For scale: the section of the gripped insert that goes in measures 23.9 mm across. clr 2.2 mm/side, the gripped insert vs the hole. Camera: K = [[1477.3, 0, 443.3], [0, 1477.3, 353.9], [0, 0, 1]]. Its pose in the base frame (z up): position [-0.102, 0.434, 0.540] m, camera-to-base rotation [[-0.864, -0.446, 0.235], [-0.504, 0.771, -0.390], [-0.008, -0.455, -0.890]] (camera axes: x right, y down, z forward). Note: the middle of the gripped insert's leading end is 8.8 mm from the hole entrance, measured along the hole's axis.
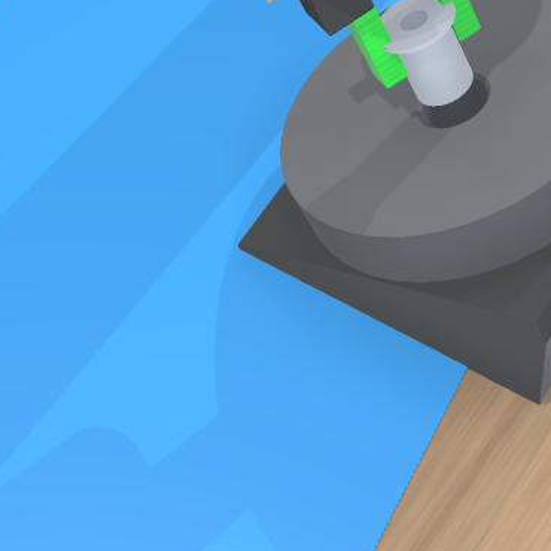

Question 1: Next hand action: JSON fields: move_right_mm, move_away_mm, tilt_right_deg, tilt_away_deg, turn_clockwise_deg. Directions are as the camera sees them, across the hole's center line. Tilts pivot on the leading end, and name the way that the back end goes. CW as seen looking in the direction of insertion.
{"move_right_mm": 0.4, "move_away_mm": 0.1, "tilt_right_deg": 0, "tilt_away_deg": 0, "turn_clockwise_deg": 0}
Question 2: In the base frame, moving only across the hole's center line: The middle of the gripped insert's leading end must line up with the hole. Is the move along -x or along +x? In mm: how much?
-x, 0.2 mm
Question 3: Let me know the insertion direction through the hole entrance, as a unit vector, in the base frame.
[-0.40, 0.00, -0.92]
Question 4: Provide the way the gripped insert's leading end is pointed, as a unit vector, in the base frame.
[-0.40, 0.00, -0.92]
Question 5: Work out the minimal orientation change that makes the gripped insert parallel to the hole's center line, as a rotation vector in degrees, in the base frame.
[0, 0, 0]
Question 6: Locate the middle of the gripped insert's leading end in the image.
(444, 84)
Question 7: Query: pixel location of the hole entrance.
(453, 99)
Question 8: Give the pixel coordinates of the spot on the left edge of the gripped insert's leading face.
(417, 97)
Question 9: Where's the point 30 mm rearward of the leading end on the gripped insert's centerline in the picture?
(417, 27)
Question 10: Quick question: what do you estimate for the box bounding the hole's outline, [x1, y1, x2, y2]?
[420, 74, 486, 125]
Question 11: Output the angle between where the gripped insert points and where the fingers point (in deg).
5°
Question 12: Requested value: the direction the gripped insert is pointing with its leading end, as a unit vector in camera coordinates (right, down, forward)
[0.35, 0.59, 0.72]
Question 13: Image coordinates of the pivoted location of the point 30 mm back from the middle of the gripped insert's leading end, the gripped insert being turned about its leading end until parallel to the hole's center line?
(417, 27)
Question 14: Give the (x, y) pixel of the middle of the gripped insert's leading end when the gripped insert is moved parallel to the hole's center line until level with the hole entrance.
(452, 100)
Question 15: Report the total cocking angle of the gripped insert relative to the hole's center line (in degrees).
0°
